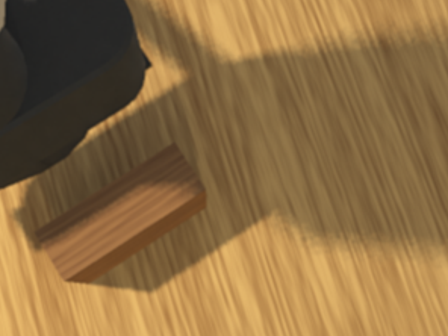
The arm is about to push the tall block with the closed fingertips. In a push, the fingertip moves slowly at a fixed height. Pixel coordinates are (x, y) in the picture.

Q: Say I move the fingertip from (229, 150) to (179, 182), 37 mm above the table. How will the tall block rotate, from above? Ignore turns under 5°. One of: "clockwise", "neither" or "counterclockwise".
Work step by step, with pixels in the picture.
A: In the picture, it goes mostly left.
The center of mass is at (128, 218).
The push's line passes through the center of mass.
Pushing left, through the center of mass, slides it with almost no turn.
Answer: neither
